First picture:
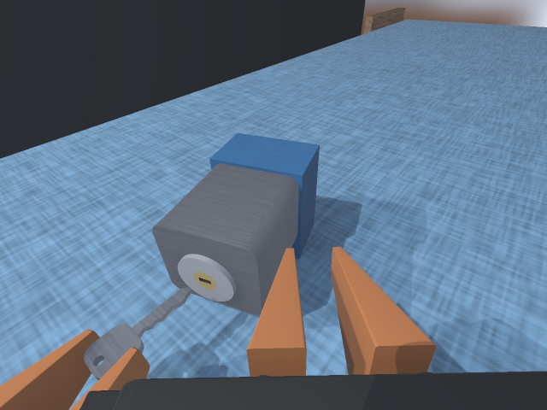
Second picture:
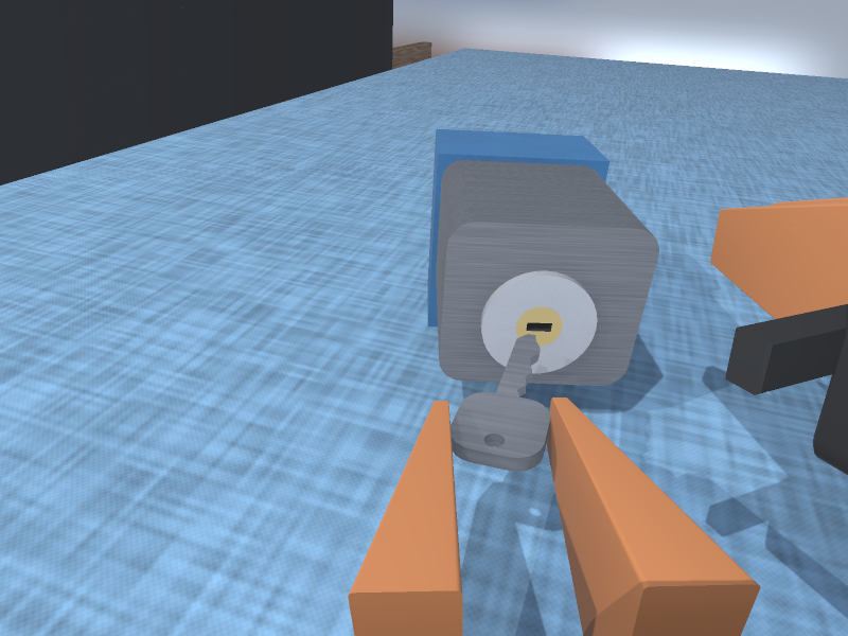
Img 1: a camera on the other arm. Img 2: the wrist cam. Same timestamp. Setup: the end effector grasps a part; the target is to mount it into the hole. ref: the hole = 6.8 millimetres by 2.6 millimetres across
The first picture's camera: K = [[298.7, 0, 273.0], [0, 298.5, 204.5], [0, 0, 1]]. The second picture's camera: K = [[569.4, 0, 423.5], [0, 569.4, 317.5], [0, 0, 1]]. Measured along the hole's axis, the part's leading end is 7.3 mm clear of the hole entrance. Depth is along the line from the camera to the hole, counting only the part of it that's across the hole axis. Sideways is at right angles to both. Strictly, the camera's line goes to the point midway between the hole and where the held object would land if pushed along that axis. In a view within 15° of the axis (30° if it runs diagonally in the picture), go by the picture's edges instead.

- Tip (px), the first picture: (190, 289)
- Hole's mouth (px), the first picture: (205, 280)
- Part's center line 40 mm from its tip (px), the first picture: (108, 356)
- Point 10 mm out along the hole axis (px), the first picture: (193, 297)
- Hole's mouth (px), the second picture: (539, 327)
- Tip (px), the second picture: (531, 338)
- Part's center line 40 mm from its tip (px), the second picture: (497, 437)
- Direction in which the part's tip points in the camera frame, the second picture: [0.33, -0.47, 0.82]
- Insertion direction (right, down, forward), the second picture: [0.00, -0.51, 0.86]
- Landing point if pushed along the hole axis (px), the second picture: (527, 323)
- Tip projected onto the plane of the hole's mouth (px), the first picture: (198, 277)

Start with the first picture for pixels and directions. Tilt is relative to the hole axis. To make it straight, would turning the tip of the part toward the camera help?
No

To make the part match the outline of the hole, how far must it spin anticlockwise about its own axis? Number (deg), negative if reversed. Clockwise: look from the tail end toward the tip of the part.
-5

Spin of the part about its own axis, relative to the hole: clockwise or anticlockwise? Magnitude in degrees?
Anticlockwise, 5°

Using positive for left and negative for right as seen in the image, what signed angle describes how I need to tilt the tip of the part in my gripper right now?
16°

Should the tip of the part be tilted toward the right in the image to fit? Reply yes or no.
no

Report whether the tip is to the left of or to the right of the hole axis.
Left

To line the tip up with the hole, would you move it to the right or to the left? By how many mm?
Right, 3.3 mm
